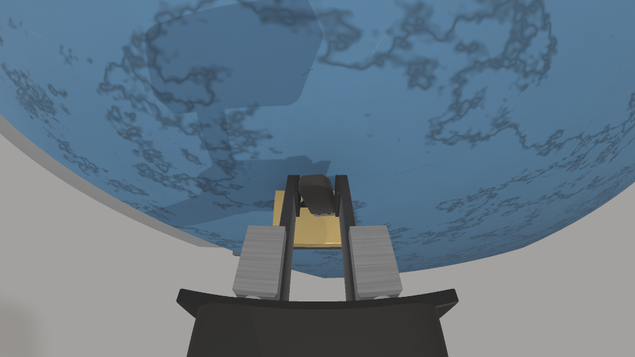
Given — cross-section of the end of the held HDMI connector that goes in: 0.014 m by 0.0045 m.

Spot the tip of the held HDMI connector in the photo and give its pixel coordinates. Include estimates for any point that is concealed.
(325, 212)
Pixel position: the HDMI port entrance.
(310, 203)
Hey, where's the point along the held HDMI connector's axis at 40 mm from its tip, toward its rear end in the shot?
(314, 186)
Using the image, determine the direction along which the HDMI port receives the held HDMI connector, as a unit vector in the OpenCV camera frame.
[0.00, 0.47, 0.88]
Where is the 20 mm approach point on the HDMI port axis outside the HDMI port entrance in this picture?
(310, 192)
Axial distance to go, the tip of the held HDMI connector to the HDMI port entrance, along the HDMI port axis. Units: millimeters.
8.9 mm
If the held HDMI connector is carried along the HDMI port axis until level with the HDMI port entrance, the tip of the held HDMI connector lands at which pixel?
(324, 217)
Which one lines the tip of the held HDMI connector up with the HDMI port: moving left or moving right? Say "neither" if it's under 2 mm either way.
left
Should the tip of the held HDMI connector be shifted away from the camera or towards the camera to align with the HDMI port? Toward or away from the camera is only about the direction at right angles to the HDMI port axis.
away
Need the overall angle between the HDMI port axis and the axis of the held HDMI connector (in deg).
9°
